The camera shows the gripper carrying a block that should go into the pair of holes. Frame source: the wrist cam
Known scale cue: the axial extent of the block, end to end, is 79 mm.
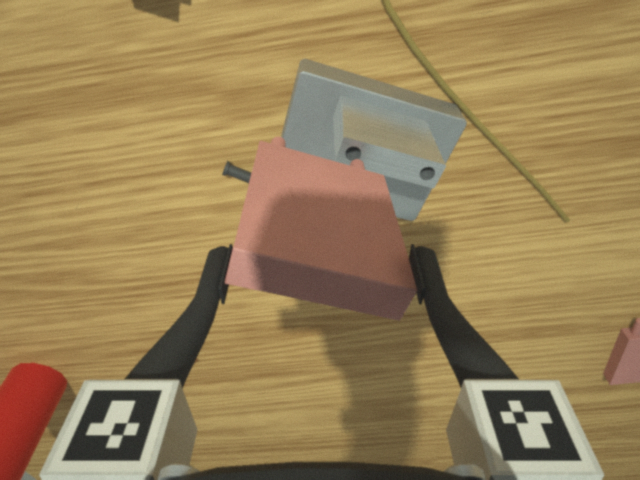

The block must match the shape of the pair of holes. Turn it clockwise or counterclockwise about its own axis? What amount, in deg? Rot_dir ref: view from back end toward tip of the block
counterclockwise, 1°
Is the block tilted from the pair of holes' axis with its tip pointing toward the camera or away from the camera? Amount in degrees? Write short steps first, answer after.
Tip at [318, 154]
50 mm back along its center line: [320, 223]
If it were straight, that would be at [317, 231]
The difference has a component of 8.0 px toward the camera
At about 2.6 px/mm, that's 8.0 / 2.6 = 3.1 mm
Its back end leans asin(3.1 / 50) = 4° that way, so its tip points away from the camera
Answer: away, 4°
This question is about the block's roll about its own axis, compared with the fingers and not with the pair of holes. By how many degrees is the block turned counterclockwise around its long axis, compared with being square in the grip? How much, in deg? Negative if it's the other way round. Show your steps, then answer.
Across its tip, its midline runs from [271, 141] to [363, 166]
Square in the fingers, that would run from [270, 154] to [366, 153]
So it's rolled about 17° clockwise
Answer: -17
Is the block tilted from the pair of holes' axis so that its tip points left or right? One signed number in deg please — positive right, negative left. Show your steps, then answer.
Tip at [318, 154]
50 mm back along its center line: [320, 223]
If it were straight, that would be at [317, 231]
The difference has a component of 4.8 px right
At about 3.24 px/mm, that's 4.8 / 3.24 = 1.5 mm
Its back end leans asin(1.5 / 50) = 2° that way, so its tip points left
Answer: -2
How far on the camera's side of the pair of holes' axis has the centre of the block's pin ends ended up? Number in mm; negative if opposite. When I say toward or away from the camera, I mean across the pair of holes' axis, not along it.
10.0
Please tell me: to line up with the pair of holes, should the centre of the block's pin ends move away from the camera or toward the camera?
away
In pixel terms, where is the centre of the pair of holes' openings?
[390, 163]
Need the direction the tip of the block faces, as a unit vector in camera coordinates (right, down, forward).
[-0.02, -0.58, 0.81]
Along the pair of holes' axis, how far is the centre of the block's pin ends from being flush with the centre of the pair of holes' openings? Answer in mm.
2.0 mm
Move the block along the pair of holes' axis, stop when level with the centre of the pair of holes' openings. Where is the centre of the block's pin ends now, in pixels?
[318, 151]
